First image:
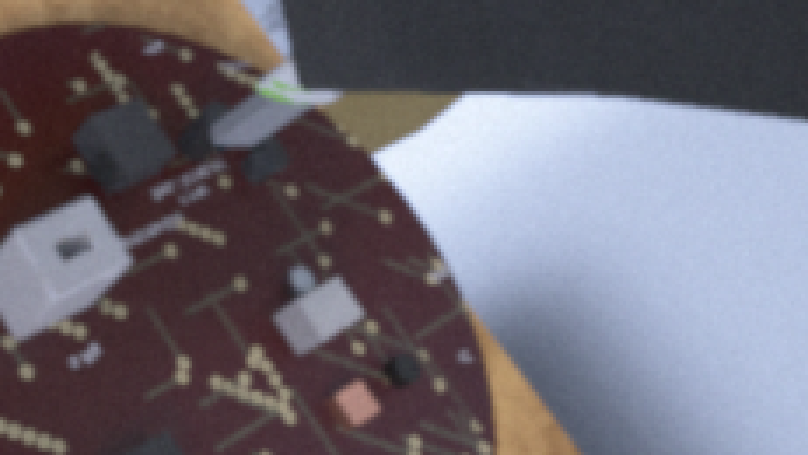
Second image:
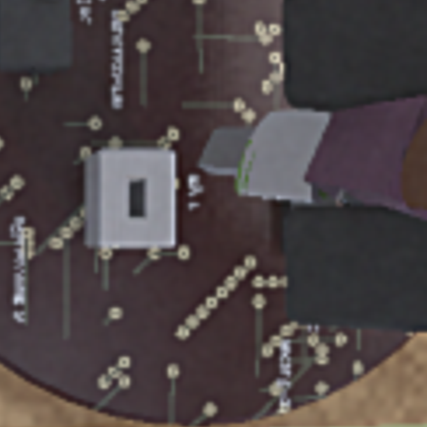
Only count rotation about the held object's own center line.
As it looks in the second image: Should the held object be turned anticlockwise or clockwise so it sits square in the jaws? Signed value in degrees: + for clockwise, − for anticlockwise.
-25.7

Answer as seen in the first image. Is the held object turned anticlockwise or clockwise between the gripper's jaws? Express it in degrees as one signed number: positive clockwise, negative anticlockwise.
25.7

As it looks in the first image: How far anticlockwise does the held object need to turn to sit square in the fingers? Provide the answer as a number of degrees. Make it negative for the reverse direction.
25.7
